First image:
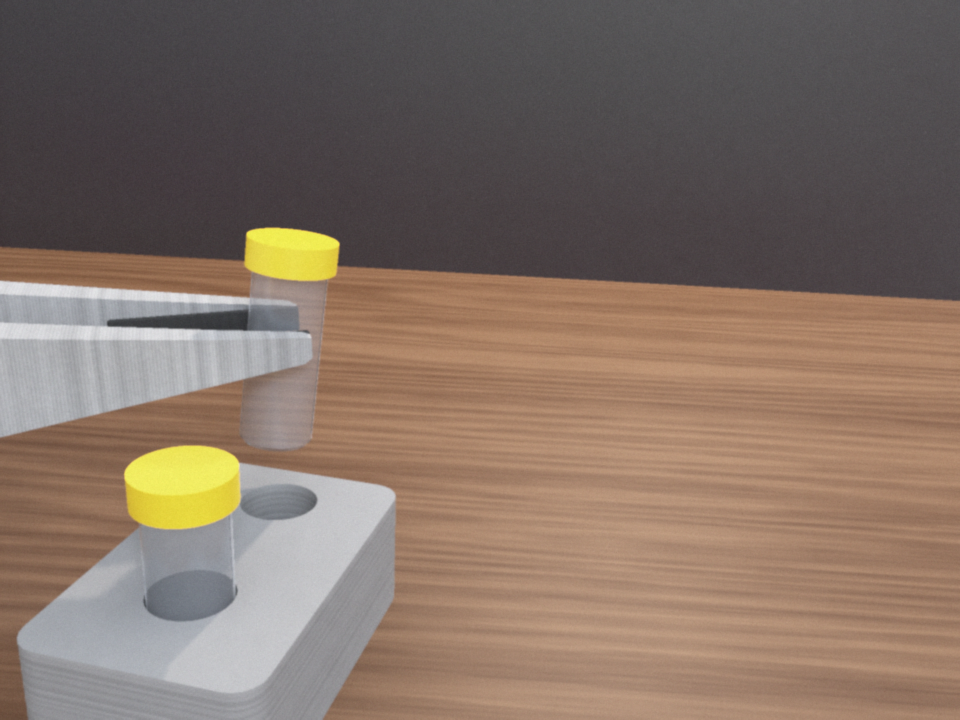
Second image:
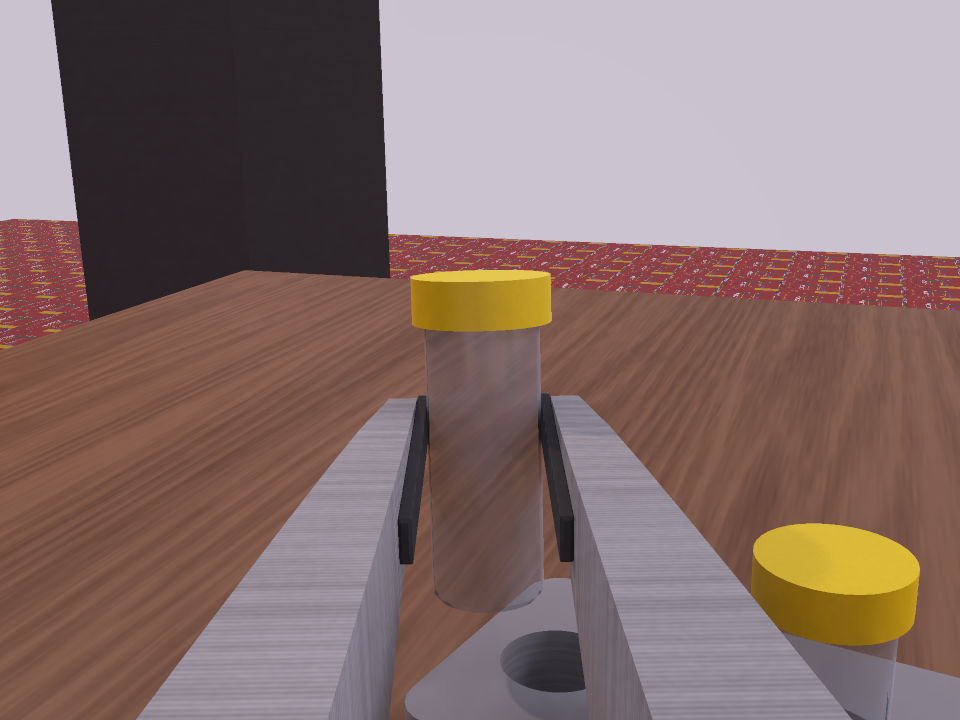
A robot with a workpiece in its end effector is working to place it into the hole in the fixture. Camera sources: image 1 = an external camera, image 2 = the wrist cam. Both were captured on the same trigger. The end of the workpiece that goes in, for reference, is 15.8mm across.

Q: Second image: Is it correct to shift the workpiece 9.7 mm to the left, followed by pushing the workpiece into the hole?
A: No. That move goes the wrong way. Tilt the workpiece's rear end 6° nearer to the camera, pivoting on its tip. Shift the workpiece 9.7 mm to the right. Then push it straight in.
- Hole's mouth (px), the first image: [279, 501]
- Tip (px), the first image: [275, 438]
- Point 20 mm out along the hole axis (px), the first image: [276, 416]
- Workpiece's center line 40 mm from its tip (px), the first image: [291, 263]
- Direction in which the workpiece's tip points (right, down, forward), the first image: [-0.15, 0.94, 0.30]
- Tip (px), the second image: [488, 592]
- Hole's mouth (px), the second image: [556, 659]
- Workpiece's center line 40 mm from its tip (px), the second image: [481, 313]
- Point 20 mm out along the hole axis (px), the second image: [557, 532]
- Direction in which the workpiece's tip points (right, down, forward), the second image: [0.03, 0.99, 0.16]
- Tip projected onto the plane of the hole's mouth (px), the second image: [489, 658]
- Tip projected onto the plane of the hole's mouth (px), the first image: [276, 480]
